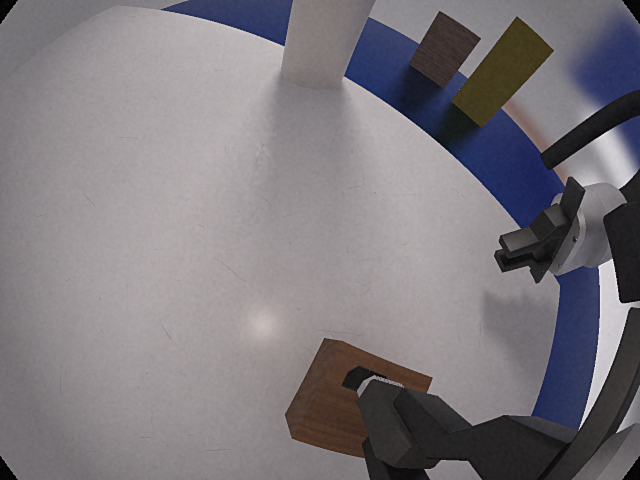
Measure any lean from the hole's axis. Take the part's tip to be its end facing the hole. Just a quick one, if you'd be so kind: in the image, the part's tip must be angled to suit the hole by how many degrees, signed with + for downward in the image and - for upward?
+18.3°
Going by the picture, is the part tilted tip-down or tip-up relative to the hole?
tip-up
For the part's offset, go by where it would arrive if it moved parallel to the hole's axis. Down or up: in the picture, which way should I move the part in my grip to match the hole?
up
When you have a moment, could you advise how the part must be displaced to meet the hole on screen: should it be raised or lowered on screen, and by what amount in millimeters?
Raised, 3 mm
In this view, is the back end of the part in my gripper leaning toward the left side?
Yes
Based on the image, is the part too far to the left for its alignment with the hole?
No
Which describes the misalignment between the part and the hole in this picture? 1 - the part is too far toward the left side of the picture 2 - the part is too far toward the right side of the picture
2
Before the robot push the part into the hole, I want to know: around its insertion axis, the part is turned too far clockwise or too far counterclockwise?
Too far counterclockwise
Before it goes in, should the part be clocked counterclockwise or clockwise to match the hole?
clockwise
